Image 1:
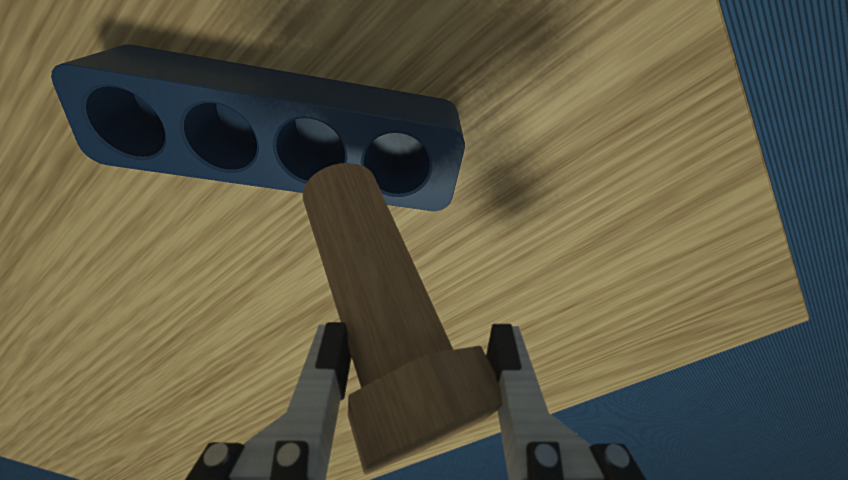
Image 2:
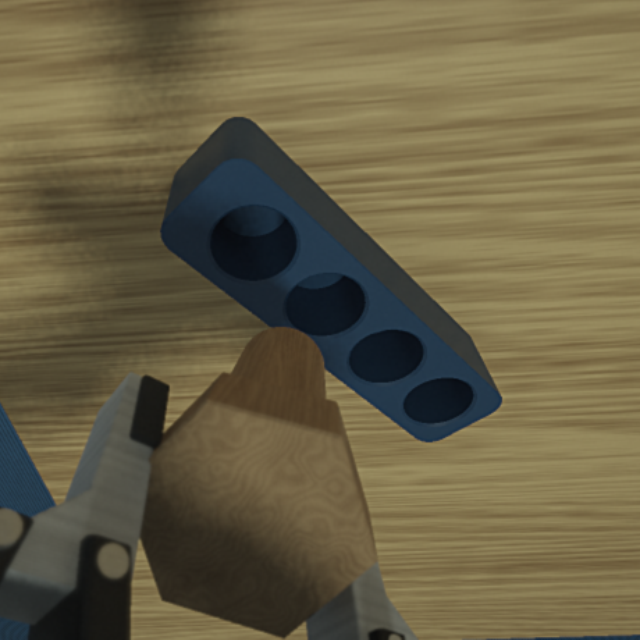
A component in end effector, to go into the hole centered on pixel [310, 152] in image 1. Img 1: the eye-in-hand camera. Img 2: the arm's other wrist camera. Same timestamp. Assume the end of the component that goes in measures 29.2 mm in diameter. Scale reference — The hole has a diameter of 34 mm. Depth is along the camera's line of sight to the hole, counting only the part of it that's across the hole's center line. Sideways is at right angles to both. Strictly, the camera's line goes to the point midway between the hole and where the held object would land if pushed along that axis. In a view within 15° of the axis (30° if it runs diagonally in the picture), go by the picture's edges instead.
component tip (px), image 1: [340, 191]
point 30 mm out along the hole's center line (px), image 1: [294, 182]
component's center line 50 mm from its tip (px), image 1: [381, 299]
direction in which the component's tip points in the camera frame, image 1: [-0.38, -0.78, 0.50]
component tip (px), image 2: [281, 368]
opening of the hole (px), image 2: [325, 307]
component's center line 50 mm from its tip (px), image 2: [269, 423]
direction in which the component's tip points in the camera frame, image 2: [0.14, -0.16, 0.98]
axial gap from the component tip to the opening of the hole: 45.7 mm
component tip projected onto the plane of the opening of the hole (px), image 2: [275, 289]
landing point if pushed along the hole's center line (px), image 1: [356, 144]
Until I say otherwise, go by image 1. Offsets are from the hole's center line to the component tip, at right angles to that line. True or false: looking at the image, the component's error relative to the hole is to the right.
True
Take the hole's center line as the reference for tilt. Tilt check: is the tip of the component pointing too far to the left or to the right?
left
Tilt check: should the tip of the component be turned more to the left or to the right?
right
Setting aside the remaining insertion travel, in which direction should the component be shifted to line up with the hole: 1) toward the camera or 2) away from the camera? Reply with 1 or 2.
2
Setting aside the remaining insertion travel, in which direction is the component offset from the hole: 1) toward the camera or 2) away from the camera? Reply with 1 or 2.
1
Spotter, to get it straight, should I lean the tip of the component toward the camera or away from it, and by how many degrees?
Away from the camera, 5°
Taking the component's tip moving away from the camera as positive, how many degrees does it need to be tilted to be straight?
5°
